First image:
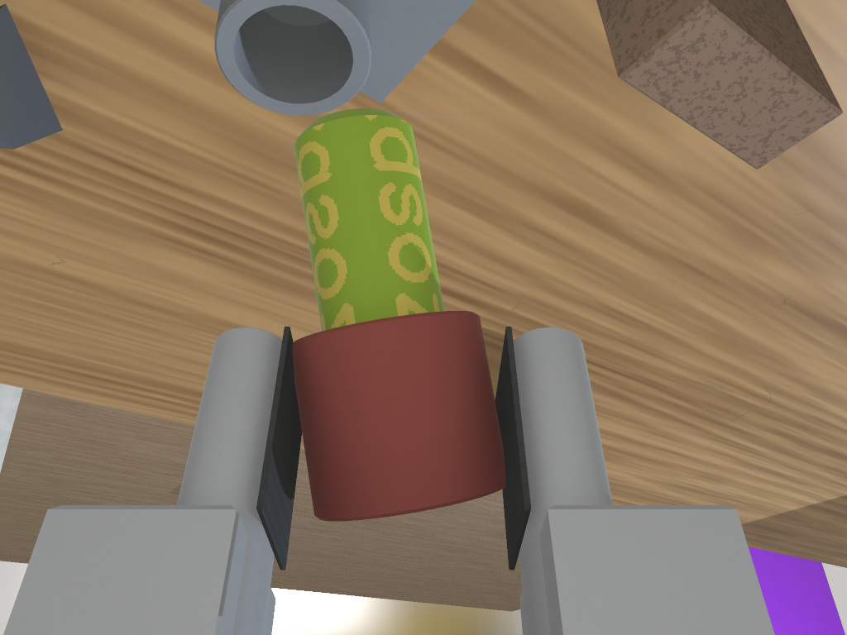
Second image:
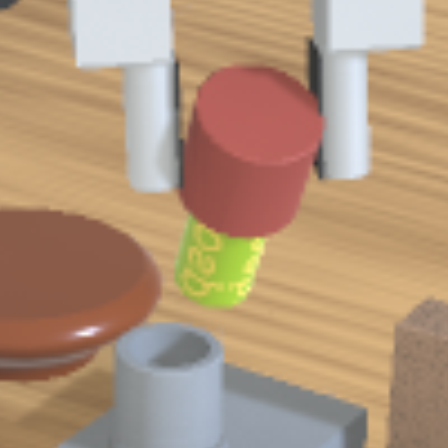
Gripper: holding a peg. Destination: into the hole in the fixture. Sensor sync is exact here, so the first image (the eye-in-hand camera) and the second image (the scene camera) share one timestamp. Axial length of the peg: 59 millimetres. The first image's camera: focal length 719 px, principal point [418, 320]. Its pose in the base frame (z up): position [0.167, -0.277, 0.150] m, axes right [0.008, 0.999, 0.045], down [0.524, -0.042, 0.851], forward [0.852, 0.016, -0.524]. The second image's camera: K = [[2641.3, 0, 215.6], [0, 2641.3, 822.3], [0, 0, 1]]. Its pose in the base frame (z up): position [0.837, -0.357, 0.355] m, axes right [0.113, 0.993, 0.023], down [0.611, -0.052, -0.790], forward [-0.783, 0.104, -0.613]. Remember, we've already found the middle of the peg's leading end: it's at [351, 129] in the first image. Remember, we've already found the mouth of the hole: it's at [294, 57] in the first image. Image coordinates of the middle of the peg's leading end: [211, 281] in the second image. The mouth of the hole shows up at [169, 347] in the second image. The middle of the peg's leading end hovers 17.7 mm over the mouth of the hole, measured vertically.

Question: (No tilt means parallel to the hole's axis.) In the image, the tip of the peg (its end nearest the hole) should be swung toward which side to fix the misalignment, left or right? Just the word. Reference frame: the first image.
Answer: right
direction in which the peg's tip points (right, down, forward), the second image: [-0.19, 0.47, 0.86]
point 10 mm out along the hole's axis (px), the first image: [291, 97]
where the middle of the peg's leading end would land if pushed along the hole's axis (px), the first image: [352, 57]
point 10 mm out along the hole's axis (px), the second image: [169, 310]
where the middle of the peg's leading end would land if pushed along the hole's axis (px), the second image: [209, 346]
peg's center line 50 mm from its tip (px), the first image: [402, 437]

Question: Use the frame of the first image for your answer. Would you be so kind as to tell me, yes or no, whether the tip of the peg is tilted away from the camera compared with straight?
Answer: No
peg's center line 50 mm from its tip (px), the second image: [252, 140]
